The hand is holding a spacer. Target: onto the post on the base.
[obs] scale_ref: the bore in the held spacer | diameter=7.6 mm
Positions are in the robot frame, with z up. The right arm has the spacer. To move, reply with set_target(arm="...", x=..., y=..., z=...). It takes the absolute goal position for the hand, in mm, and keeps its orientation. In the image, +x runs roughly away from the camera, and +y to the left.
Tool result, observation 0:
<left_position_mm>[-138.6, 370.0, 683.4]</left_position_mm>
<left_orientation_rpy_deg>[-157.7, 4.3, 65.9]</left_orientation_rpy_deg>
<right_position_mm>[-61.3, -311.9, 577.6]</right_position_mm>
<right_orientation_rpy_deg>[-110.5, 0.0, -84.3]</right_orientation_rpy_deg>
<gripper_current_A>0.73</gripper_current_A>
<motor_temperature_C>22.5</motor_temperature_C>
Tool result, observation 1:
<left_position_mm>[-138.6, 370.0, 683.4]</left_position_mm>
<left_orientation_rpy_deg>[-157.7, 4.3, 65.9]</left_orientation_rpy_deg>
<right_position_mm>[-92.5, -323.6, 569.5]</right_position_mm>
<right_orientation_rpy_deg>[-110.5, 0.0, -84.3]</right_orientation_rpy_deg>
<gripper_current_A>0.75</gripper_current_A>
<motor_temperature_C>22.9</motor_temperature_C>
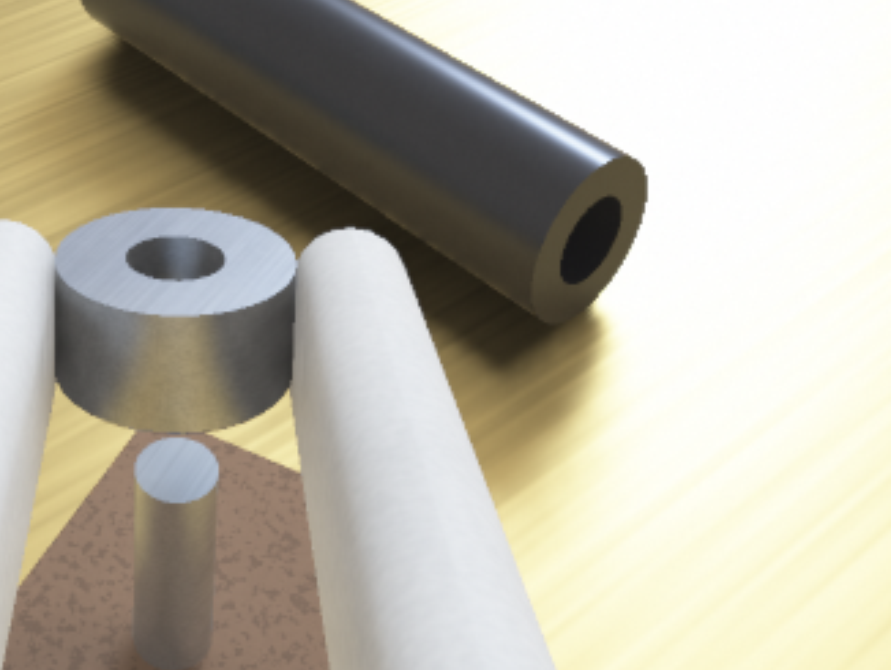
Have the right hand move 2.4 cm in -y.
set_target(arm="right", x=-92.5, y=-347.6, z=569.5)

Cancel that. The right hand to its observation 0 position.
set_target(arm="right", x=-61.3, y=-311.9, z=577.6)

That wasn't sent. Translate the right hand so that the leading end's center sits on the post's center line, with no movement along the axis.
set_target(arm="right", x=-93.1, y=-324.1, z=569.5)
